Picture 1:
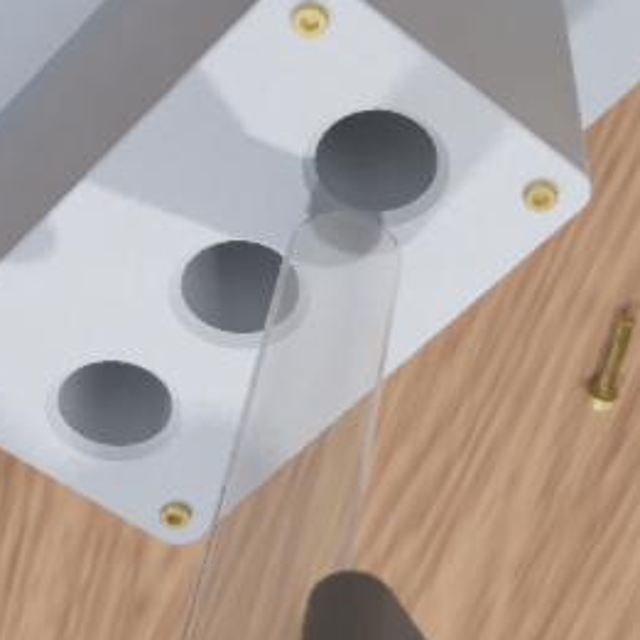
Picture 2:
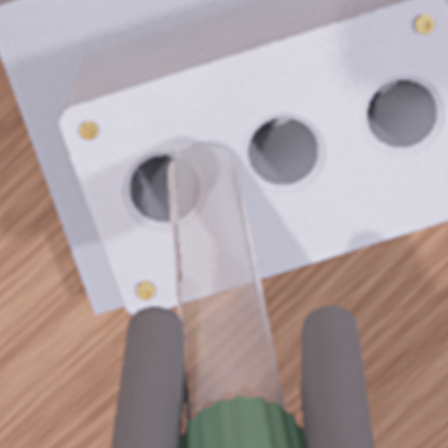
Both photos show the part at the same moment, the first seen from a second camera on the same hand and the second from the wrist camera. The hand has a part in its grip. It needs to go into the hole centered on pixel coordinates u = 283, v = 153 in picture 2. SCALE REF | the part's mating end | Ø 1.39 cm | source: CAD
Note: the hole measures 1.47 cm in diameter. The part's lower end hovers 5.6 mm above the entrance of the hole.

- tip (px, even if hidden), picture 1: (345, 256)
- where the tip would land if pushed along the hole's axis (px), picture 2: (202, 164)
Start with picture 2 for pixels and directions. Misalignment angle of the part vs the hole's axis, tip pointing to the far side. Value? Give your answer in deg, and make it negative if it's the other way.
-7
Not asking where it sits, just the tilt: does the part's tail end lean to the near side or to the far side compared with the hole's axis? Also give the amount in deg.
far side, 7°
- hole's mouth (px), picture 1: (239, 294)
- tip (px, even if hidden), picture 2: (202, 173)
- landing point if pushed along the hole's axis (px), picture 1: (345, 228)
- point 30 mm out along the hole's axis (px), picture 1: (225, 460)
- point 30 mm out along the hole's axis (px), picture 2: (296, 207)
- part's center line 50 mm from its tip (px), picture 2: (222, 315)
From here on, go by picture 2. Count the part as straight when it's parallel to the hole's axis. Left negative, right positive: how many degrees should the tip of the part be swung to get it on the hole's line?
2°
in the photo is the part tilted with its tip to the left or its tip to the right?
left
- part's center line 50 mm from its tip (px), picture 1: (283, 530)
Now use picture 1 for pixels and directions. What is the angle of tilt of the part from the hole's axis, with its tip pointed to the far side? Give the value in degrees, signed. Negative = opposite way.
4
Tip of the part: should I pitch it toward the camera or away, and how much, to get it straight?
Toward, 4°
